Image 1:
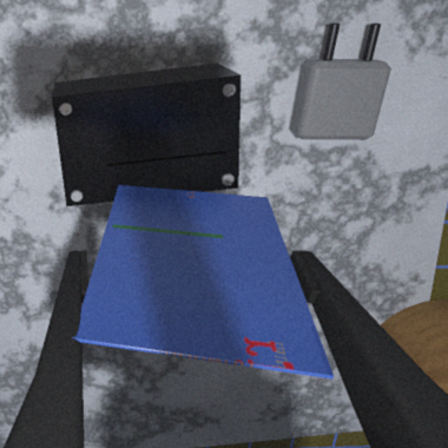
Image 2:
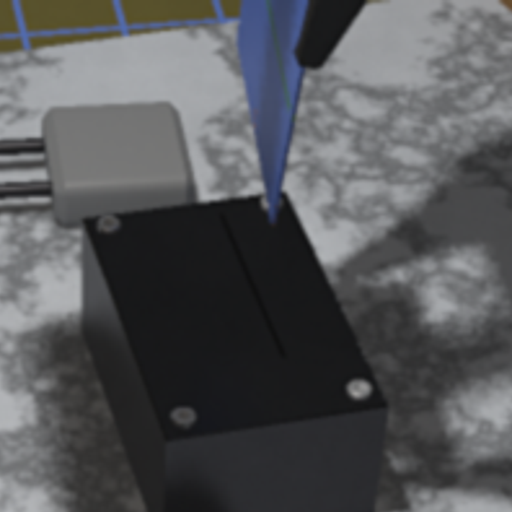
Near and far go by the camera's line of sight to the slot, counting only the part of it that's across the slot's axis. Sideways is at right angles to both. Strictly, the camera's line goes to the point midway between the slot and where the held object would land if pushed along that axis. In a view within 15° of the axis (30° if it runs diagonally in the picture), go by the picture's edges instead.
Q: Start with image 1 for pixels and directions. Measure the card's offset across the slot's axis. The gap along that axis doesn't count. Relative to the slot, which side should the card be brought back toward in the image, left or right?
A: Left
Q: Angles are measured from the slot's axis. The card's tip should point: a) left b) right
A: a
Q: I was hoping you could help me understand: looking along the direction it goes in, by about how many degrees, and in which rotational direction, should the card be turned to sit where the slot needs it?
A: 7° counterclockwise
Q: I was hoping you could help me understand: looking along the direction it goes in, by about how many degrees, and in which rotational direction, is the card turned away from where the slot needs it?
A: 7° clockwise
